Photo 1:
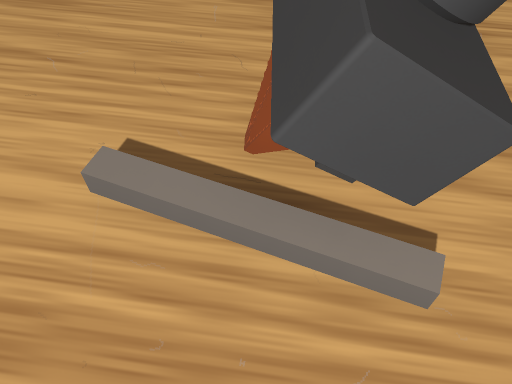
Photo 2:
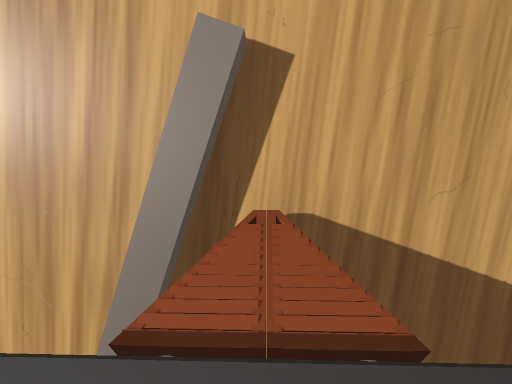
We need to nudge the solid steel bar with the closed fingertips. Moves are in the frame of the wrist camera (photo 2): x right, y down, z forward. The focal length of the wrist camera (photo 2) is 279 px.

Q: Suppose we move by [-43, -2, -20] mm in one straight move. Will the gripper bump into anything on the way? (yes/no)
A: no
